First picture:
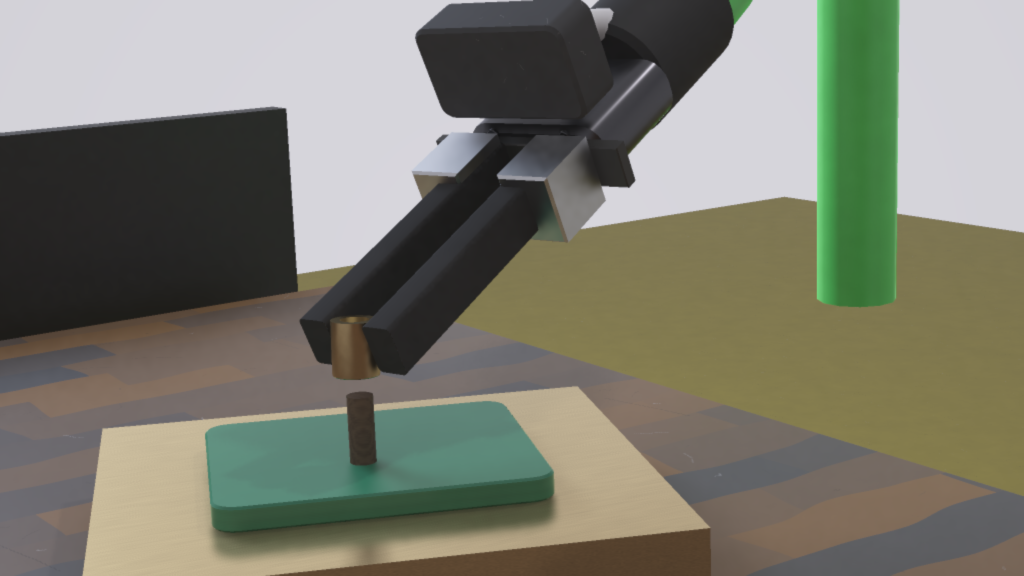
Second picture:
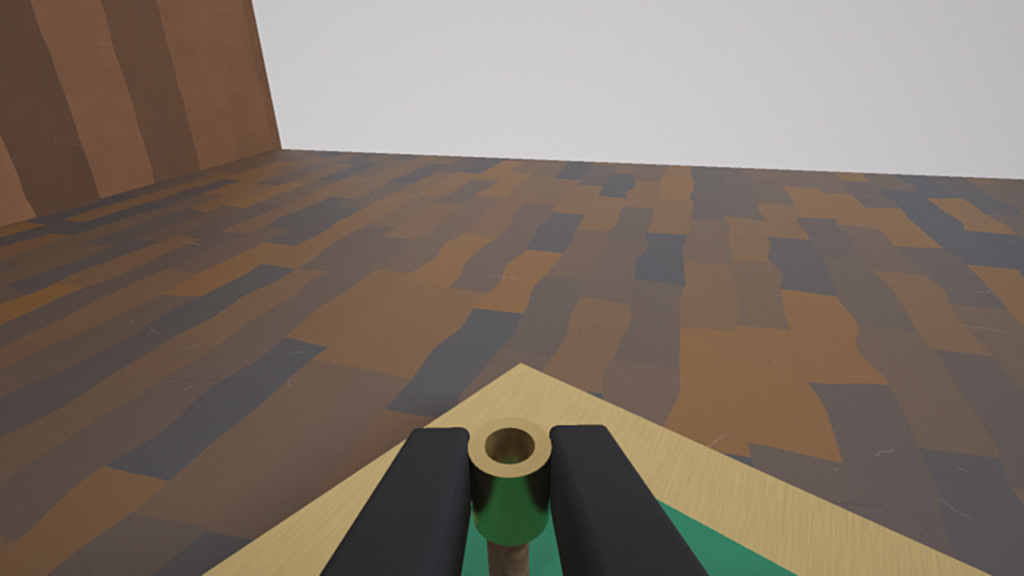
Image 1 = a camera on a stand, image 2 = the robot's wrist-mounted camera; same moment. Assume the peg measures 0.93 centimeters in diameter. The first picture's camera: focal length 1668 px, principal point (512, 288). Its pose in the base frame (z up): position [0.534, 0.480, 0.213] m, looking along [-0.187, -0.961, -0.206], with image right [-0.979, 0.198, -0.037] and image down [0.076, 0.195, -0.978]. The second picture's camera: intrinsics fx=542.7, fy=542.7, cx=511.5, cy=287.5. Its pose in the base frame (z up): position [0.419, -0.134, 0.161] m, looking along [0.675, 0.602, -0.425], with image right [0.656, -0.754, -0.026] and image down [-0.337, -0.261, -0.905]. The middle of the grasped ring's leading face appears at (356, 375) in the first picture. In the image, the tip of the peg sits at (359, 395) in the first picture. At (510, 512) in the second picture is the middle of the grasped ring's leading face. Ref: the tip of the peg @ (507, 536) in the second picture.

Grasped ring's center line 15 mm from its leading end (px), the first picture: (354, 332)
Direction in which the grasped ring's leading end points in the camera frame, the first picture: [0.02, 0.99, 0.16]
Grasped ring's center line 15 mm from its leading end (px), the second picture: (509, 461)
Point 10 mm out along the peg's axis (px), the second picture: (506, 503)
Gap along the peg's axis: 7.1 mm
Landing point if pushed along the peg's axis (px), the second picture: (511, 536)
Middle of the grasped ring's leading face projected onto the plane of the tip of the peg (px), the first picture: (357, 394)
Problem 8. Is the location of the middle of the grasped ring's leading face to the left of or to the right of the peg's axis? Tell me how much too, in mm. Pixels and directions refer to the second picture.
Right, 0.9 mm
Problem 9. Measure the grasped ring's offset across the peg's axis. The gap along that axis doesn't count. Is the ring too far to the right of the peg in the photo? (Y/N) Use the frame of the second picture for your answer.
Y
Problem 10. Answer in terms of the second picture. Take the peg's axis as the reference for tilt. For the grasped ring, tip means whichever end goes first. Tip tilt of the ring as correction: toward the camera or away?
As correction, the tip should be tilted 2.5° toward the camera.
